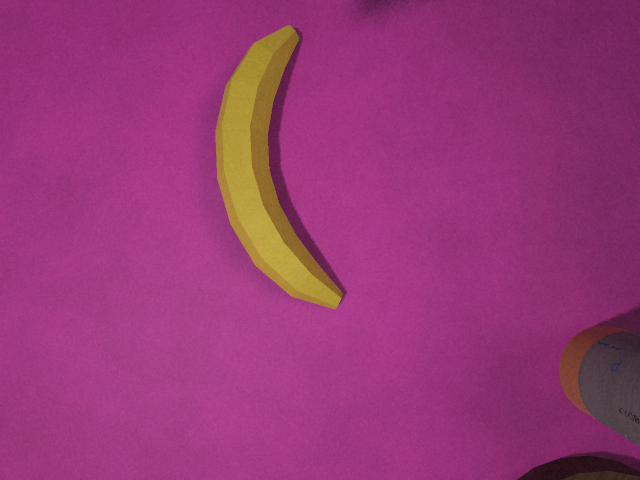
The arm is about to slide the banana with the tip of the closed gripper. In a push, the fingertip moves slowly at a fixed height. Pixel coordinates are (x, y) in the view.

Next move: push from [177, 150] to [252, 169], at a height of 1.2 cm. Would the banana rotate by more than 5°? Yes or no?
No

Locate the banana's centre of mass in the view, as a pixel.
[261, 171]
